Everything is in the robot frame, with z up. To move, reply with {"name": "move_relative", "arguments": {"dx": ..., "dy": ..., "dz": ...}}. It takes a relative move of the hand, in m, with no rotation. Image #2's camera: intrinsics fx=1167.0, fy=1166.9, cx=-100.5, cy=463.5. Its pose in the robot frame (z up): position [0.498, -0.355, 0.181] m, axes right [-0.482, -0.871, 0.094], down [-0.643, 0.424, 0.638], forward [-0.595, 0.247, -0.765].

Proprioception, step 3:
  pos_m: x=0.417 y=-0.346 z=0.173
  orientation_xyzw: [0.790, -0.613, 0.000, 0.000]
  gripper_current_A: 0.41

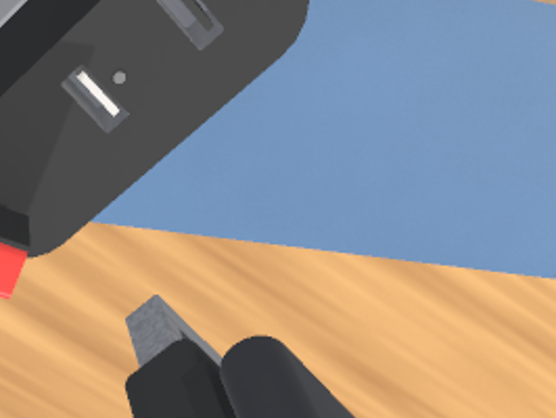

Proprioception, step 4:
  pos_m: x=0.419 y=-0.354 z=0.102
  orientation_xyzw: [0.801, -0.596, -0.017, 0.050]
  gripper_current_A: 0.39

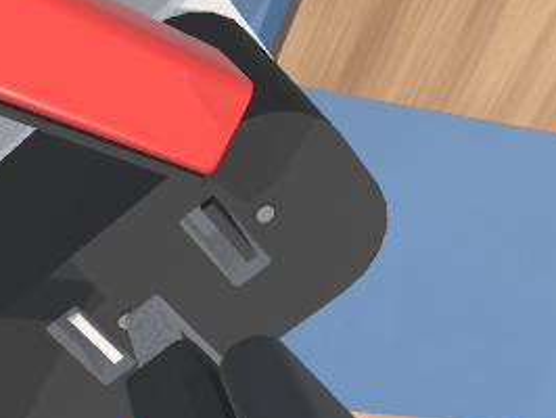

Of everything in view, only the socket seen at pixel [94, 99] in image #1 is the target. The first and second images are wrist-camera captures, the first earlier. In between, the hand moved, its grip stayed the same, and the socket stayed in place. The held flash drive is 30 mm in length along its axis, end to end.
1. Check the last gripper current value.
0.39 A
